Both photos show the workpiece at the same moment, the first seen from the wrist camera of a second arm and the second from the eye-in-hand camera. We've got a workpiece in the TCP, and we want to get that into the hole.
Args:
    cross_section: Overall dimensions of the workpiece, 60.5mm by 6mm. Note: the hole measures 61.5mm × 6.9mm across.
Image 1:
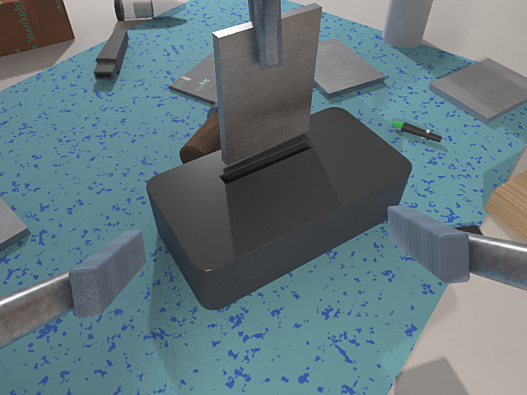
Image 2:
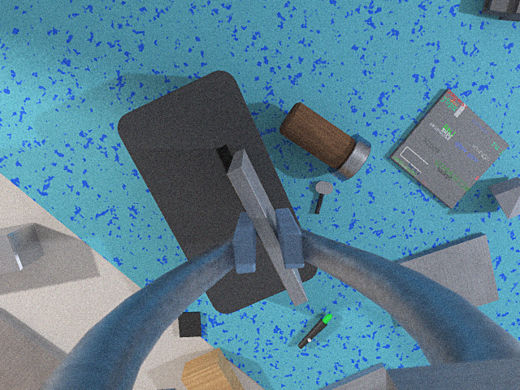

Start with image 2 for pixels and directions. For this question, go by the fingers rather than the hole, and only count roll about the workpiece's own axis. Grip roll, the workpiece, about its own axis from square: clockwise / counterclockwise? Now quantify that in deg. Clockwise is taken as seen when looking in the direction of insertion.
counterclockwise, 20 degrees
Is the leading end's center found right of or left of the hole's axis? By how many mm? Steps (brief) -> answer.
Leading end at (261, 194), hole at (242, 191)
Gap along the axis ≈ 2.6 mm
Pushed straight in, it lands at (261, 193)
Its miss has a component of 18.5 px right
Scale that way ≈ 1.58 px/mm
Offset = 18.5 / 1.58 = 11.7 mm
So: right, 11.7 mm
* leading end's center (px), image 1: (266, 145)
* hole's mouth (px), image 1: (267, 161)
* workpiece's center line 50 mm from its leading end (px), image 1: (268, 74)
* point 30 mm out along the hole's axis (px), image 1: (268, 121)
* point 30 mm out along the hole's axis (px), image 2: (241, 203)
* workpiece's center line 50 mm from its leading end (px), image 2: (265, 217)
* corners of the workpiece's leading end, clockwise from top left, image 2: (235, 152), (243, 148), (285, 233), (277, 237)
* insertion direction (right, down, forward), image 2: [-0.04, -0.23, 0.97]
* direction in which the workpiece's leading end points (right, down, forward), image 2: [-0.04, -0.23, 0.97]
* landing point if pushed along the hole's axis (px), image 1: (266, 148)
